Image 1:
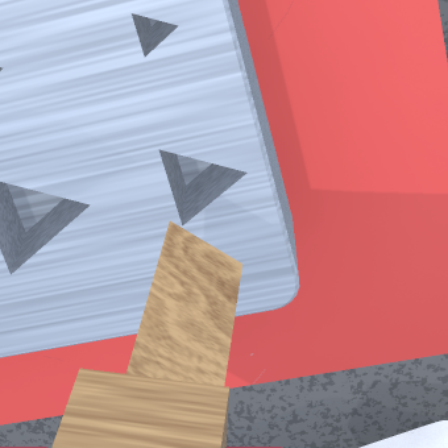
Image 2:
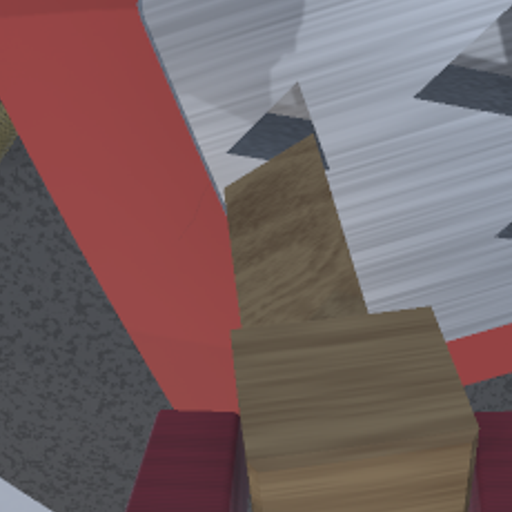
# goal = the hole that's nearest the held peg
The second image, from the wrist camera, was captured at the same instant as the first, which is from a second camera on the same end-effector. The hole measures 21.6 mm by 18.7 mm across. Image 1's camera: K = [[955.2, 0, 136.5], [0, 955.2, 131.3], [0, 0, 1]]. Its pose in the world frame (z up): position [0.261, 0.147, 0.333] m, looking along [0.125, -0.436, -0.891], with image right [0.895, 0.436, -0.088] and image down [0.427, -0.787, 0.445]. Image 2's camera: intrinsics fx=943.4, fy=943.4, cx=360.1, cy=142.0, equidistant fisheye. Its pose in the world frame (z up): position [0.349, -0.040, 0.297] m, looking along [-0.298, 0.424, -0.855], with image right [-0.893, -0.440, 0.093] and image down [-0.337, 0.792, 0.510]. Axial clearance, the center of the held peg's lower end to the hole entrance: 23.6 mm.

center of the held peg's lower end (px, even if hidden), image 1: [194, 256]
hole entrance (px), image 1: [196, 183]
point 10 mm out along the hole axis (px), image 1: [194, 204]
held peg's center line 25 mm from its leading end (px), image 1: [177, 330]
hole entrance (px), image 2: [284, 135]
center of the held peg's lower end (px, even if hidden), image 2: [283, 179]
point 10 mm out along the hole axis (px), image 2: [285, 162]
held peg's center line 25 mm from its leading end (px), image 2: [303, 265]
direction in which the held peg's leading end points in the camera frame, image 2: [-0.19, -0.49, 0.85]
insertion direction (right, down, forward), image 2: [-0.09, -0.51, 0.86]
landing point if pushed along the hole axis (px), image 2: [281, 114]
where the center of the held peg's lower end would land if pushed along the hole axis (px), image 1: [197, 201]
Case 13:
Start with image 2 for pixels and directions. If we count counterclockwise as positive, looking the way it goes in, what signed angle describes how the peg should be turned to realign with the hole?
16°
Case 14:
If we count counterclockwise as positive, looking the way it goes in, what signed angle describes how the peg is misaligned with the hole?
-16°
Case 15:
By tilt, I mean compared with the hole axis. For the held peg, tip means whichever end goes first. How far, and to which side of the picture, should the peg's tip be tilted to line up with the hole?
6° to the right
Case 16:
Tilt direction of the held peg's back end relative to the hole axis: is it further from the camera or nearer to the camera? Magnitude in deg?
1 degree nearer
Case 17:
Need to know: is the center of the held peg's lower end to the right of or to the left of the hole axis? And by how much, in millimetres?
0.5 mm left
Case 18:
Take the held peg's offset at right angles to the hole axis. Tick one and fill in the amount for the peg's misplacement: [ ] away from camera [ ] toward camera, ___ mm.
Toward camera, 4.9 mm
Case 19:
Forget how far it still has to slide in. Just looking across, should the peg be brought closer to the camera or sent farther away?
farther away
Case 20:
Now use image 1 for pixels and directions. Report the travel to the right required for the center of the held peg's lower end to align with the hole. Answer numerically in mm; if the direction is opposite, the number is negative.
-0.6
